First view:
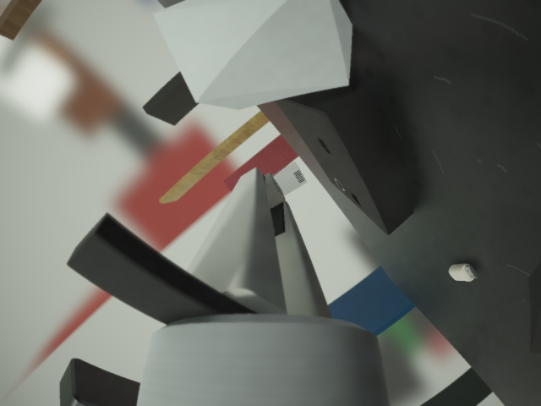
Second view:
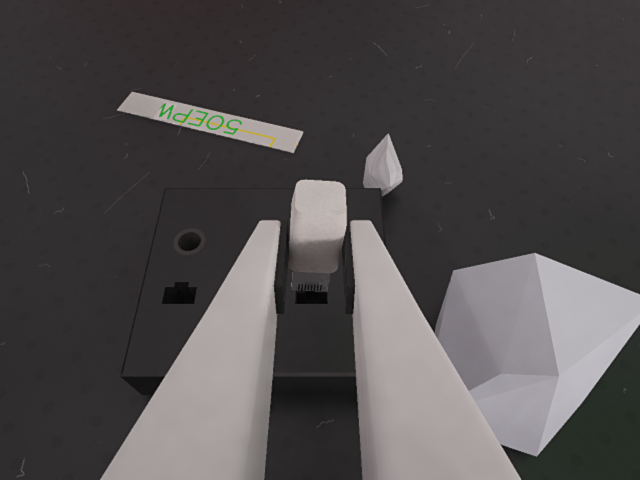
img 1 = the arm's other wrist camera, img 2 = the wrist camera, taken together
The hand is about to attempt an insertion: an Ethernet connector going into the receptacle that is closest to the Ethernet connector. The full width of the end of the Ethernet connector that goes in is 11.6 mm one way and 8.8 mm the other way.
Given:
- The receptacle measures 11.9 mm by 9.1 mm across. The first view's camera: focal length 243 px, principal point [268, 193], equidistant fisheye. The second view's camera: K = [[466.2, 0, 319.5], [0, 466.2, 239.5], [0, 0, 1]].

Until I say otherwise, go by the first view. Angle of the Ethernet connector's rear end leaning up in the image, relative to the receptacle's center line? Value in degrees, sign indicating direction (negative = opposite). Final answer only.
8
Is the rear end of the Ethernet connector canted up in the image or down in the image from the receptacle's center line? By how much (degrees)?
Up, 8°
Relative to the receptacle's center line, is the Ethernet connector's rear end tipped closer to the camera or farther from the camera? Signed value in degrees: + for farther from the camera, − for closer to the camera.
3
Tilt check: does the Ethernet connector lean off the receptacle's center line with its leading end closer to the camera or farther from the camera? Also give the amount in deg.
Closer, 3°
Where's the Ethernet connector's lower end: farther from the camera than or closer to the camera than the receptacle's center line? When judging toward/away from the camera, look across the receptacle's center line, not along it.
Closer
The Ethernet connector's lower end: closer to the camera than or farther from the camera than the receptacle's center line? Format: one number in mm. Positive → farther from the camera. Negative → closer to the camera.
-5
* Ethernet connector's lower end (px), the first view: [301, 171]
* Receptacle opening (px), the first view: [324, 146]
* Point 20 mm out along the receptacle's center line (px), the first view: [297, 167]
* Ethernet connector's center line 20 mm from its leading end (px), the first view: [270, 190]
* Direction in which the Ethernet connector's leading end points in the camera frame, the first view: [0.85, -0.51, -0.15]
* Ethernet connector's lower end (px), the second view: [309, 282]
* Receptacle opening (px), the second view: [311, 295]
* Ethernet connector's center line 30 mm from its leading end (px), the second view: [317, 222]
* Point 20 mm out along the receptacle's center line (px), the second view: [310, 268]
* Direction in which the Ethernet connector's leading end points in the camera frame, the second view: [-0.09, 0.63, 0.77]
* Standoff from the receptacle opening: 20 mm
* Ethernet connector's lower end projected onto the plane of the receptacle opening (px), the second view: [310, 309]
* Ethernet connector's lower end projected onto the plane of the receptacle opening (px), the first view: [329, 149]
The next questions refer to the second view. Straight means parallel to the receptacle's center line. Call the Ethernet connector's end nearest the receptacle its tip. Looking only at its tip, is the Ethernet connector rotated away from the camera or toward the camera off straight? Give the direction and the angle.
Toward the camera, 6°
